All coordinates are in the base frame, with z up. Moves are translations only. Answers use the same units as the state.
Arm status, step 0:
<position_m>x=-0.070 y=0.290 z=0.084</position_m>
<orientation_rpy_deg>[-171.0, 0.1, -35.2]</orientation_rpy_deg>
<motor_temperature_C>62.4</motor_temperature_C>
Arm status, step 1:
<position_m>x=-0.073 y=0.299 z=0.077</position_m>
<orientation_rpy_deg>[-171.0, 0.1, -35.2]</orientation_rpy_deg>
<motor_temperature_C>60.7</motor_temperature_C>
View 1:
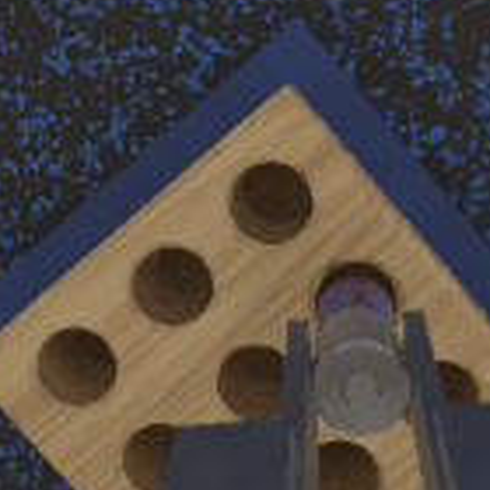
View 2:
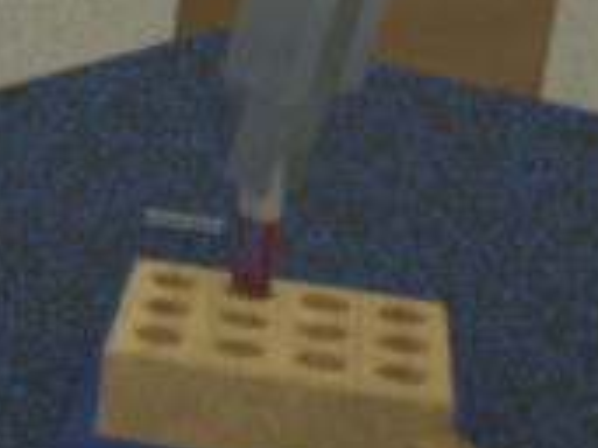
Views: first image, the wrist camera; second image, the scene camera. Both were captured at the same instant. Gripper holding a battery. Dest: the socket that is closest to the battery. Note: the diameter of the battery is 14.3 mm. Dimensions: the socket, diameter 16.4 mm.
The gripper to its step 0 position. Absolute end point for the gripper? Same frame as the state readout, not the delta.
x=-0.070 y=0.290 z=0.084
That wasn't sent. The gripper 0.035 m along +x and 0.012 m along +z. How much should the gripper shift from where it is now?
x=0.035 y=0.000 z=0.012
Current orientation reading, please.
[-171.0, 0.1, -35.2]
